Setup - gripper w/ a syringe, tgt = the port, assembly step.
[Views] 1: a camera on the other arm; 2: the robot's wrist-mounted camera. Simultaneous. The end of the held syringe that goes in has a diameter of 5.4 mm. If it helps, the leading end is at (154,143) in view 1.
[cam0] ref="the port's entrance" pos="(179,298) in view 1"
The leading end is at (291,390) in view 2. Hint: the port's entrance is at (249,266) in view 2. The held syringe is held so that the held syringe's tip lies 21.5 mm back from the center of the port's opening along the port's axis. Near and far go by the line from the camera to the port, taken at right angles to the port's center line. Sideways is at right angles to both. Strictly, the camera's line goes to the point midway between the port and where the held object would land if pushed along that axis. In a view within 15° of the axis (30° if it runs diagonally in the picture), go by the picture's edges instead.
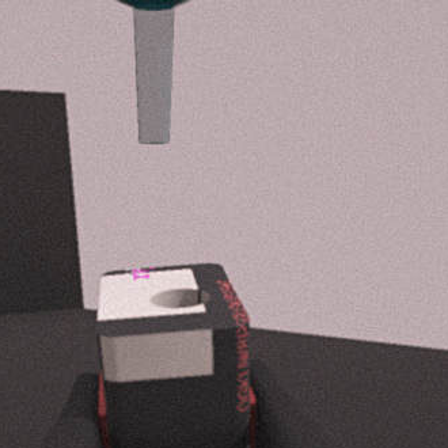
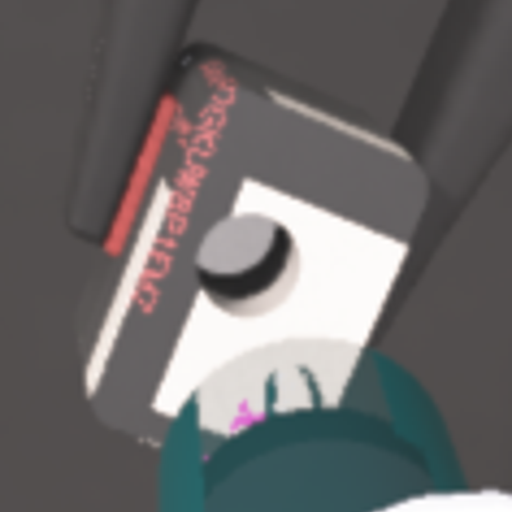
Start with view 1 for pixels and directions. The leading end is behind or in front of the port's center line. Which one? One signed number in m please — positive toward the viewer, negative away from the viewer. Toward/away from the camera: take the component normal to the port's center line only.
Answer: -0.0039
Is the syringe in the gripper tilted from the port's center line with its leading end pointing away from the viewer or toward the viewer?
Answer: toward
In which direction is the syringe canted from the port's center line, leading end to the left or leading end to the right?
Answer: left
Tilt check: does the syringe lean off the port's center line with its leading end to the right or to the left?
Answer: left
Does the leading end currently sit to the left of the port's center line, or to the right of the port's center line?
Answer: left
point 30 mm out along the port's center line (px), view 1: (168,73)
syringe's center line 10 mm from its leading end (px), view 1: (154,62)
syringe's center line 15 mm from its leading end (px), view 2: (303,459)
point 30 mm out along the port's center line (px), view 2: (301,363)
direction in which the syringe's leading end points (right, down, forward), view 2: [-0.06, -0.50, 0.86]
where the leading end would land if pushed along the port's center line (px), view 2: (254,318)
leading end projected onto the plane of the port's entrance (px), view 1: (163,291)
